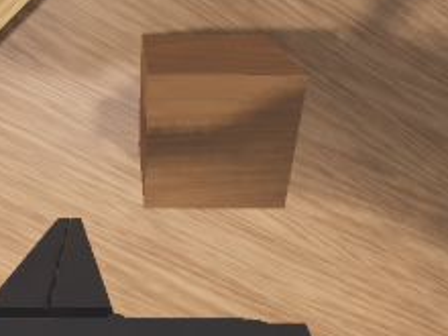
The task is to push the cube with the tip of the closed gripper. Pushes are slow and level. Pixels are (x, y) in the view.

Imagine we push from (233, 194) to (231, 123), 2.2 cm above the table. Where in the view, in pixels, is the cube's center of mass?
(208, 115)

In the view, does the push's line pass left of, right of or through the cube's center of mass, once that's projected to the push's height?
Right of it

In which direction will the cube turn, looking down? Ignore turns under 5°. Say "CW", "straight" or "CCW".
CCW
